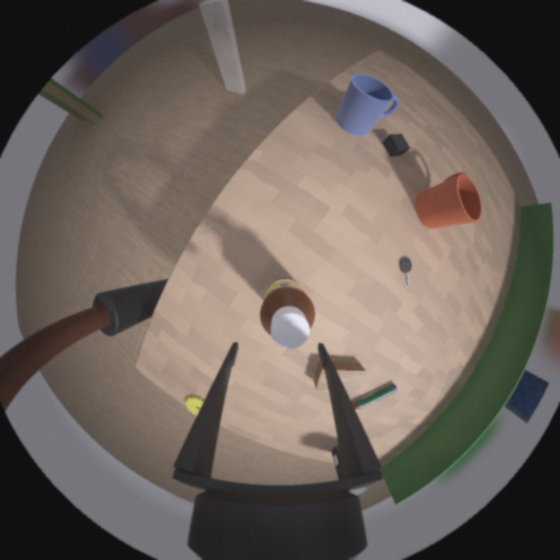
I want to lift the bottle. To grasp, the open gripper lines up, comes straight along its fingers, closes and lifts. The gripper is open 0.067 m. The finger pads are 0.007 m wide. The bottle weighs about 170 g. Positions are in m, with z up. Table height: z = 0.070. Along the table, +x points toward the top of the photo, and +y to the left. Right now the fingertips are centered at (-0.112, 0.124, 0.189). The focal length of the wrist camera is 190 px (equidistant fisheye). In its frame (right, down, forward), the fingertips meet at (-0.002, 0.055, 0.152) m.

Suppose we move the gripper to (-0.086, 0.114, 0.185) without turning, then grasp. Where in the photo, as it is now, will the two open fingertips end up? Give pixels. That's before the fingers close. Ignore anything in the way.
(248, 314) and (329, 315)

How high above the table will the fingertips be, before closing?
0.115 m

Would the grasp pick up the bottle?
Yes.
